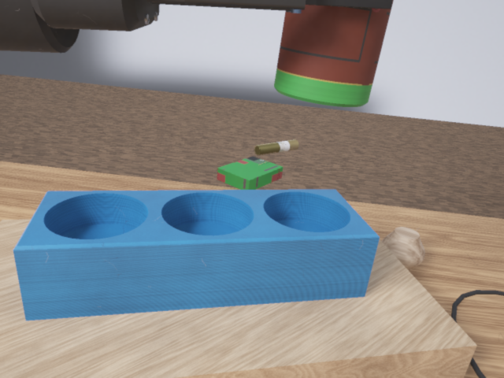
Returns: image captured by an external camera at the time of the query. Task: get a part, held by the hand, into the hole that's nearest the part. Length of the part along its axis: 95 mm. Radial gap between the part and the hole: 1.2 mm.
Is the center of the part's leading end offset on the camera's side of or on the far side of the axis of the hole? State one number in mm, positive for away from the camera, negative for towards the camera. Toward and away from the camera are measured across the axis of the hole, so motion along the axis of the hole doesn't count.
-0.9
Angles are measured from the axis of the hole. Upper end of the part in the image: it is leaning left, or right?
right
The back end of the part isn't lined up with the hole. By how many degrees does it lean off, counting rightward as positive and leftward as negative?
+3°
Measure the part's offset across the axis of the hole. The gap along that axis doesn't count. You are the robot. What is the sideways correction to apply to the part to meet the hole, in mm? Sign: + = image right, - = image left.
+3.0 mm
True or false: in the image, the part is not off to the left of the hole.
False
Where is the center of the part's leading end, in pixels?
(319, 96)
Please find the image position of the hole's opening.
(306, 210)
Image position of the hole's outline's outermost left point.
(264, 203)
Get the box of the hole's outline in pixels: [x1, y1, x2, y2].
[263, 191, 350, 232]
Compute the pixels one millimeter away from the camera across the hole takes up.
0.6
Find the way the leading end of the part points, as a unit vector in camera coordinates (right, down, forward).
[-0.14, 0.91, 0.39]
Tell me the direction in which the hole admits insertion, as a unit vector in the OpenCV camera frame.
[-0.09, 0.91, 0.41]
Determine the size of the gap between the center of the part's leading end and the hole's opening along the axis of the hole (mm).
77.0
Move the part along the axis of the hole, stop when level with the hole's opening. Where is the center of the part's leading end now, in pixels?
(302, 209)
